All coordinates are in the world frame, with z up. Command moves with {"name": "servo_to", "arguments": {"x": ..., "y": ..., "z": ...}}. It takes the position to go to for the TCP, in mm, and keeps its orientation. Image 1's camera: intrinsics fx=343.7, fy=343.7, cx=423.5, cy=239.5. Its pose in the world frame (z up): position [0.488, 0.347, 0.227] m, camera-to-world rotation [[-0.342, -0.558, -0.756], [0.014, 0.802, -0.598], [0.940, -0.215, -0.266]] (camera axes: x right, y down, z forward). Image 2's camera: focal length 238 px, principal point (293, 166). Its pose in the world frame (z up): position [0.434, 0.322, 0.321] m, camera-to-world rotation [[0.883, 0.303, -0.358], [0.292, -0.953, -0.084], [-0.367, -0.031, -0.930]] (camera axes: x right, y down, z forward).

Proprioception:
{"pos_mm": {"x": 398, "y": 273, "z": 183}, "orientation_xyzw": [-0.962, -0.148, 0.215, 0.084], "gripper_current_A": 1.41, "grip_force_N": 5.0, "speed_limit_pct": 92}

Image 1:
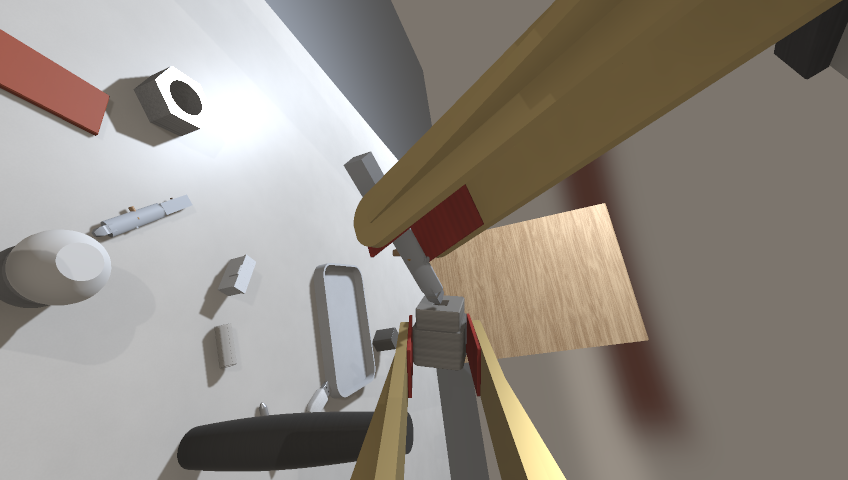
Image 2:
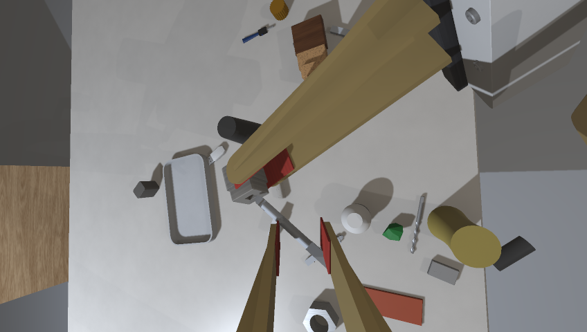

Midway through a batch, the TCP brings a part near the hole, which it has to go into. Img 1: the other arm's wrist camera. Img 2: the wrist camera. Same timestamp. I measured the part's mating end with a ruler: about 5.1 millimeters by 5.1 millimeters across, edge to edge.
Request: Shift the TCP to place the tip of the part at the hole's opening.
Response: {"name": "servo_to", "arguments": {"x": 395, "y": 272, "z": 183}}
